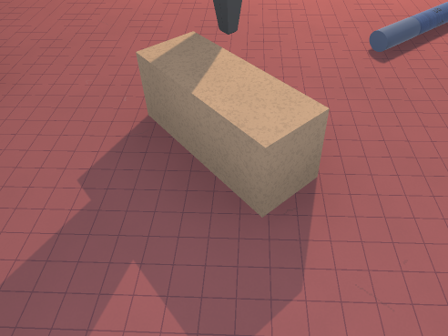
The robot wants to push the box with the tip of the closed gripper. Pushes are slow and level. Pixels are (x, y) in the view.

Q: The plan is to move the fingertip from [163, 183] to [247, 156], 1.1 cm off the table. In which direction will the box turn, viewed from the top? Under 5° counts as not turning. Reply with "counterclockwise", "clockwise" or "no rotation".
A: counterclockwise

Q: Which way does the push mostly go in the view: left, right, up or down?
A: right
